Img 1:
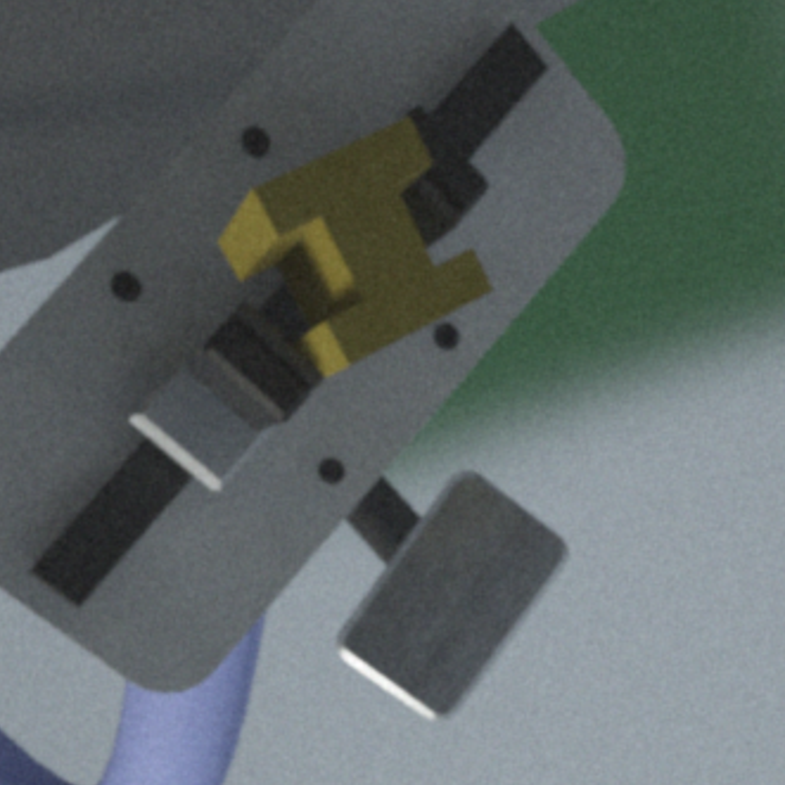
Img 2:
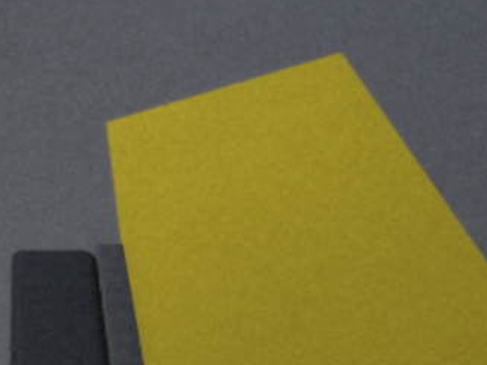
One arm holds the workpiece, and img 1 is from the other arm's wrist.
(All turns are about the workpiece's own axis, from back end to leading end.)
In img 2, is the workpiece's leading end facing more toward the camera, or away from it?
Away
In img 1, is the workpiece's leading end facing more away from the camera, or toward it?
Toward
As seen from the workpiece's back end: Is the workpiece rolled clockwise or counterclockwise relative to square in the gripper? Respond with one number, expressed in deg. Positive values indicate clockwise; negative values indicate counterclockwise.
-20
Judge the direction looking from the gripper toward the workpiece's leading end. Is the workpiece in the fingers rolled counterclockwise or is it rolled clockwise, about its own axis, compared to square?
Counterclockwise
